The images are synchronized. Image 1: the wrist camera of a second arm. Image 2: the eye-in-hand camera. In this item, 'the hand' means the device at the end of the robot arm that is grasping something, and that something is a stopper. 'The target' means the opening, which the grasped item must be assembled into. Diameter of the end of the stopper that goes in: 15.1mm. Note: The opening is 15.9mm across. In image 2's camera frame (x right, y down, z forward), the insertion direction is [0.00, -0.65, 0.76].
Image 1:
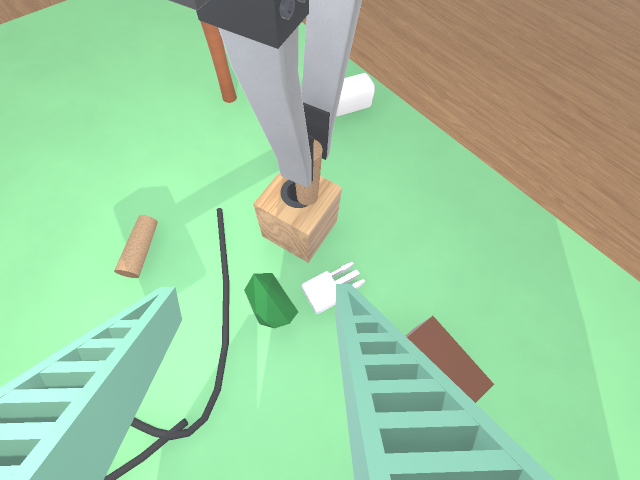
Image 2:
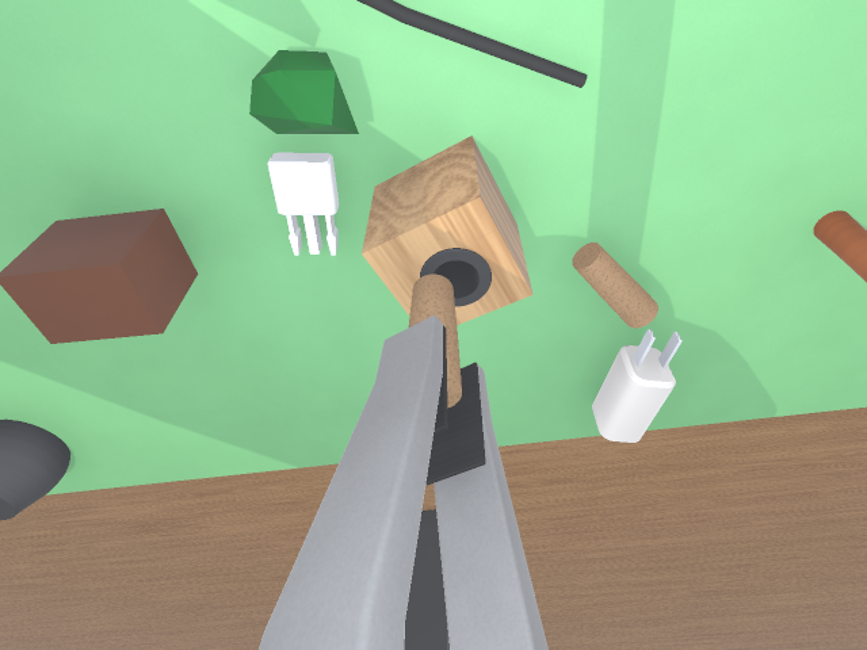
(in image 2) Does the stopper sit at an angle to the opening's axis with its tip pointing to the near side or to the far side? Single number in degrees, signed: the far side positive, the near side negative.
0
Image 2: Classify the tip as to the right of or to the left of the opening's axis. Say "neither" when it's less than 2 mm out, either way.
Left
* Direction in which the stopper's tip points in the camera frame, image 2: [0.00, -0.65, 0.76]
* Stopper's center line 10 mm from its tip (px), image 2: (432, 310)
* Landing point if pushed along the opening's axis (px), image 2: (433, 285)
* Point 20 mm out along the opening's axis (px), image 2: (457, 319)
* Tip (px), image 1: (307, 196)
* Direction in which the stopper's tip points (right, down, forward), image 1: [-0.03, 0.43, 0.90]
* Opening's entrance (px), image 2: (455, 280)
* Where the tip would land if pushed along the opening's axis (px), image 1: (307, 198)
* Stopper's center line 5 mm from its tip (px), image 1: (307, 191)
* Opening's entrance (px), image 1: (298, 191)
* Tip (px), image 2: (433, 290)
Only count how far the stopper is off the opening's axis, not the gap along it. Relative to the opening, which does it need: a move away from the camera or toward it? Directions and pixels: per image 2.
toward
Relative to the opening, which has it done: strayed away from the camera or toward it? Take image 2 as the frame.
away
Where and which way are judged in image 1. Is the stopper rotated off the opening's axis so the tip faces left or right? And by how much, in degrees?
0°
